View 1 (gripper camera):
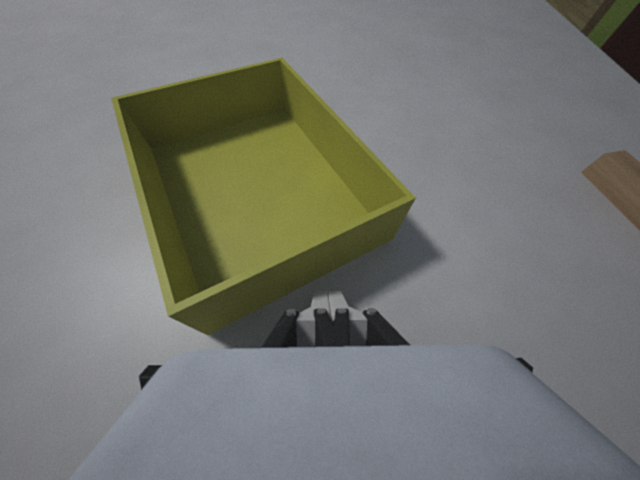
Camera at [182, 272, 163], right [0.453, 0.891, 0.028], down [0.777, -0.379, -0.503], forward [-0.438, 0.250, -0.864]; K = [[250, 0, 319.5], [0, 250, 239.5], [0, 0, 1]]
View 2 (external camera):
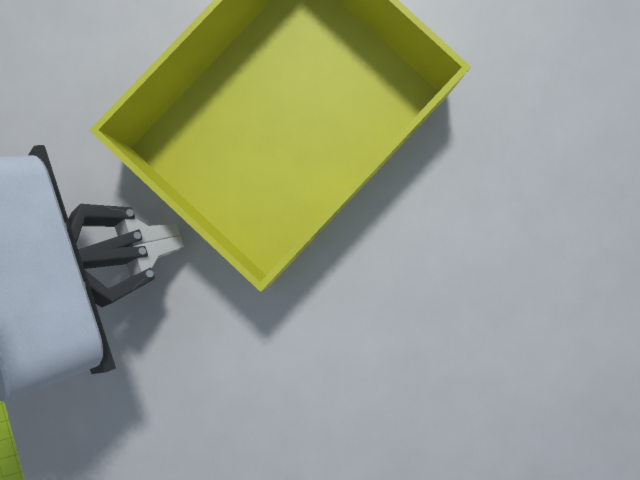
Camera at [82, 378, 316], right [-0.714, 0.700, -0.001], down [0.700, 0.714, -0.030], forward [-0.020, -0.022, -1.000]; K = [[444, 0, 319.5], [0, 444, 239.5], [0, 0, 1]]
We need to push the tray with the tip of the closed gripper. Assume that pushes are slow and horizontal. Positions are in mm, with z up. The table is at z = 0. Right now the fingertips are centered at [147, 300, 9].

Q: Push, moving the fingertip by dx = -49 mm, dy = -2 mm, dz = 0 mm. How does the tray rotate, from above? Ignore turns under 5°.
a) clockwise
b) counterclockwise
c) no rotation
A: c

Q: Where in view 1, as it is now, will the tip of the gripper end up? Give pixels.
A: [292, 243]

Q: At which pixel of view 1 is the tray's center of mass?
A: [254, 176]

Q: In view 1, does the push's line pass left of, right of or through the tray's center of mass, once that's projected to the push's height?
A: Through it
